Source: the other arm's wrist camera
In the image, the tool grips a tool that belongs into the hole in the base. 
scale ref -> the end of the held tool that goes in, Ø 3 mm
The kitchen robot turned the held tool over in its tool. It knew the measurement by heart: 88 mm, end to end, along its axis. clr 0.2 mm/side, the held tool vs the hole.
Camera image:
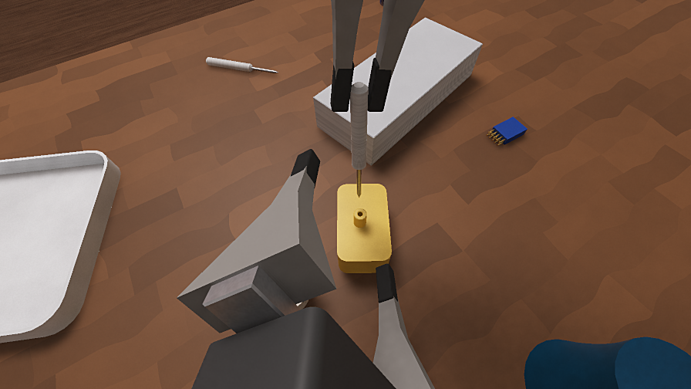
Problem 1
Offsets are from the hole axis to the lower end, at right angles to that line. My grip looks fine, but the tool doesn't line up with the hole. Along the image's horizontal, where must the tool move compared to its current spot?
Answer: To the right of it.
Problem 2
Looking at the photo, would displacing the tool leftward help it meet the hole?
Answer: No
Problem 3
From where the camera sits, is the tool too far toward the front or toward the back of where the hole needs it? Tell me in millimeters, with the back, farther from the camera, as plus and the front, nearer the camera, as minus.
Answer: +9 mm
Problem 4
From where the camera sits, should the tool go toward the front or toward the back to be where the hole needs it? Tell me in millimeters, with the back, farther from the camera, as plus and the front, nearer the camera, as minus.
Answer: -9 mm
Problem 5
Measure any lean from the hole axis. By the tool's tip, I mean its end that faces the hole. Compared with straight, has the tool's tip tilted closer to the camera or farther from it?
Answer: Closer to the camera.
